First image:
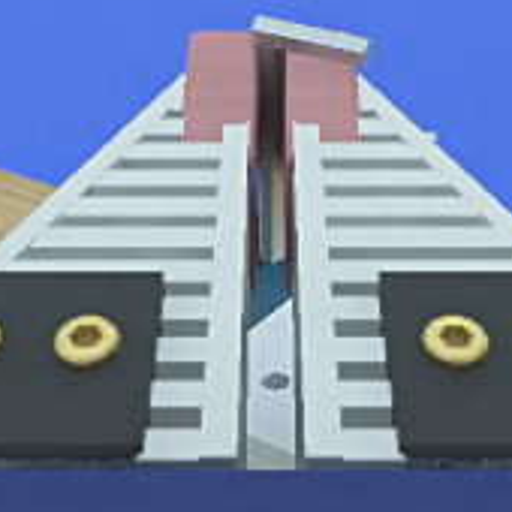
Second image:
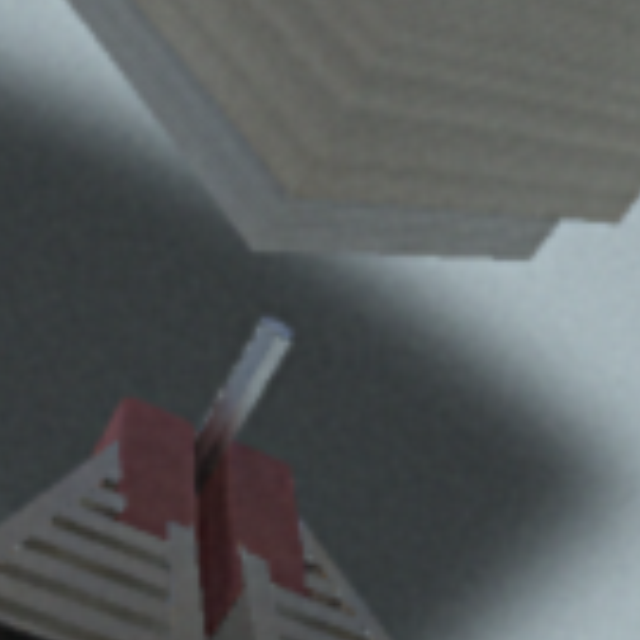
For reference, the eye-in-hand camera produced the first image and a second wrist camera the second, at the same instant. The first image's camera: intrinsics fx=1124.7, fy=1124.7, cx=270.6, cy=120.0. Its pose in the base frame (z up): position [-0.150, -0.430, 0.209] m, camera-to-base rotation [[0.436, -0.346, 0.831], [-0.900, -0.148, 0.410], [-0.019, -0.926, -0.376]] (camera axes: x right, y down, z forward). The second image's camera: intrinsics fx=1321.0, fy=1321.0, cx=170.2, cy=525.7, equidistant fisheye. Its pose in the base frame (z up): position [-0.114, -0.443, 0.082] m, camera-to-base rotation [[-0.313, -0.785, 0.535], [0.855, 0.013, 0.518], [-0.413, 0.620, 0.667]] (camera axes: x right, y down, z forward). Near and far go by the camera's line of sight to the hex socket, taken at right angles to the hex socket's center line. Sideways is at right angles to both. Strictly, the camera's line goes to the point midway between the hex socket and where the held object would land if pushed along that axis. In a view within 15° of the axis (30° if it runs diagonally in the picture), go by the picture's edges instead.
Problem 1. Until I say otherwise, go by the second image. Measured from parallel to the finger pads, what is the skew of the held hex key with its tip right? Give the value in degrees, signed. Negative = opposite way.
0.0
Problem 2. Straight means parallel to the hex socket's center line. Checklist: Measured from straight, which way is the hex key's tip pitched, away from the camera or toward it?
The tip is pitched 11.7° away from the camera.
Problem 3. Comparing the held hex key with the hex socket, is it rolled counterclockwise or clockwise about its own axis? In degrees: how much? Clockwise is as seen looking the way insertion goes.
Can't tell exactly from this view: probably between 7.0 deg clockwise and 35.0 deg counterclockwise. A closer look or another angle would help.
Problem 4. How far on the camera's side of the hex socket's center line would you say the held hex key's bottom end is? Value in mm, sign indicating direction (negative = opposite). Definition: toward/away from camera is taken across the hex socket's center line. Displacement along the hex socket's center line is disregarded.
0
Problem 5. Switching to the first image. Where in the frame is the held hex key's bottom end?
[271, 255]
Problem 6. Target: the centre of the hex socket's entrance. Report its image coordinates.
[276, 380]
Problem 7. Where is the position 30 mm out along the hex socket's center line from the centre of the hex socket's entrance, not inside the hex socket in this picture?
[271, 165]
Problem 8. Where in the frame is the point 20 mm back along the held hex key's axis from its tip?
[271, 118]
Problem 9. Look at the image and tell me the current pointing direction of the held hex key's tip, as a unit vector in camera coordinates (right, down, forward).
[0.00, 0.83, 0.56]
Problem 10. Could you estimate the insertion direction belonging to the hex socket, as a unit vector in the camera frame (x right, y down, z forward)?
[0.02, 0.93, 0.38]
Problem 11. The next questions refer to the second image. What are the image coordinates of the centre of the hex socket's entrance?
[379, 167]
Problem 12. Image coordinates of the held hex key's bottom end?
[278, 327]
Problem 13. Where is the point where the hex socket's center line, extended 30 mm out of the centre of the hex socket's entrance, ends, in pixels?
[215, 419]
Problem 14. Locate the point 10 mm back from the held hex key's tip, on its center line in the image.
[225, 417]
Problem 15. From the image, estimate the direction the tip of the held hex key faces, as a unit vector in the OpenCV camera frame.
[0.44, -0.74, -0.50]
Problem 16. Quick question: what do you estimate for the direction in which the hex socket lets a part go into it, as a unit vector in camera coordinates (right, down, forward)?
[0.41, -0.62, -0.67]
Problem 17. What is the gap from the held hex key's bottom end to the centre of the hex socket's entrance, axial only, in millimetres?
18
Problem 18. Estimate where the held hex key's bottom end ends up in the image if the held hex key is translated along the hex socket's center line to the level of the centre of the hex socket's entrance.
[382, 168]
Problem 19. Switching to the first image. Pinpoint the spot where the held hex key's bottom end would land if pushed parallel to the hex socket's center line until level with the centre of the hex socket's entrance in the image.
[274, 380]
